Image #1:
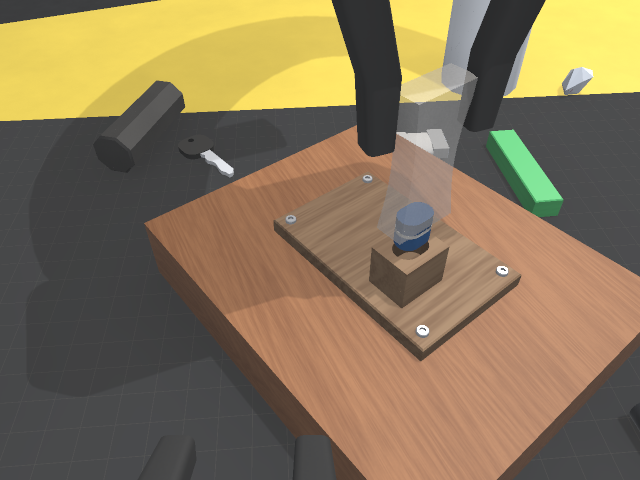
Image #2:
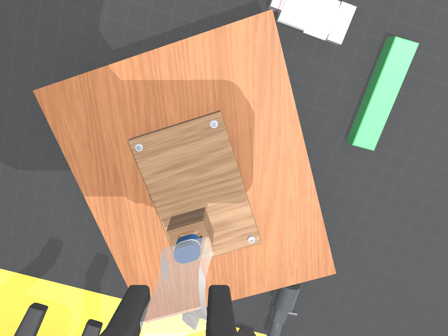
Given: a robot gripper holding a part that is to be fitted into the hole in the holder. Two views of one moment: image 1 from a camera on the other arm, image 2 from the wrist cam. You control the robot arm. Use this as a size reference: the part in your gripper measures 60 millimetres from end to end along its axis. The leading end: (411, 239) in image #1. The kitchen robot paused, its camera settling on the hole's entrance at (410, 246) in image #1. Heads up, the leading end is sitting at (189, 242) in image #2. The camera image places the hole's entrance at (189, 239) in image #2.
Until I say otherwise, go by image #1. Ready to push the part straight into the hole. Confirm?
Yes. It's lined up and straight, so push it straight in.

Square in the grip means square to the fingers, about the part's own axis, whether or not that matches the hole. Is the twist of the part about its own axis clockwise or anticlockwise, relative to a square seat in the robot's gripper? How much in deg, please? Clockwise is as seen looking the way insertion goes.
anticlockwise, 17°
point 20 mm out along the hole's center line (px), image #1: (417, 204)
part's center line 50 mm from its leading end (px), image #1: (430, 115)
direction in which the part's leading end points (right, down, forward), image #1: [0.00, 0.73, 0.69]
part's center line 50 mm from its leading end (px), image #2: (177, 306)
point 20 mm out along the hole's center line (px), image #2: (185, 259)
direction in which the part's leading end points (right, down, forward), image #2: [-0.01, -0.31, 0.95]
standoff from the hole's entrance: 3.5 mm
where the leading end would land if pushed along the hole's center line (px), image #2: (189, 239)
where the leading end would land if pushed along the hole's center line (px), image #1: (410, 246)
